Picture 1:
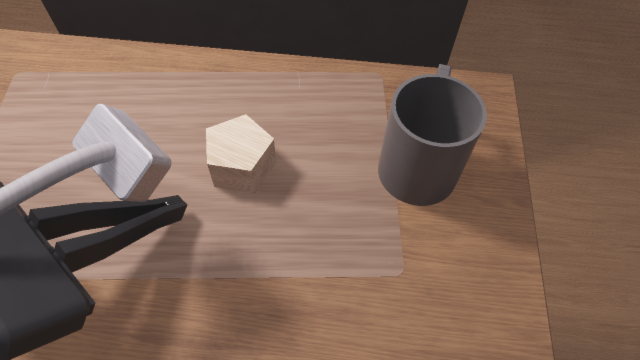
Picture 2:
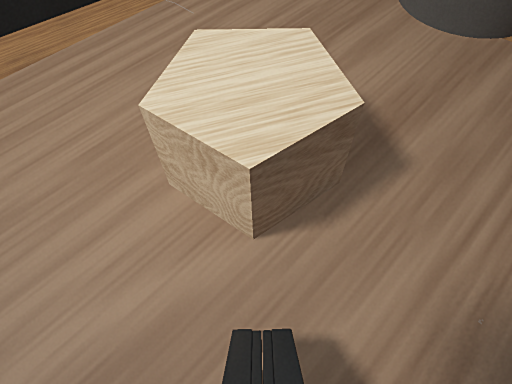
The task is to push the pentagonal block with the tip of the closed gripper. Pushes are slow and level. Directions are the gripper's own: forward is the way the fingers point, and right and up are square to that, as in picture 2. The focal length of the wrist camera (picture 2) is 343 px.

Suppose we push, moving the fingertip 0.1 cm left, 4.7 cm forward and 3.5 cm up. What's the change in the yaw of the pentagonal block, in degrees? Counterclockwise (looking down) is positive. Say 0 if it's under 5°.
0
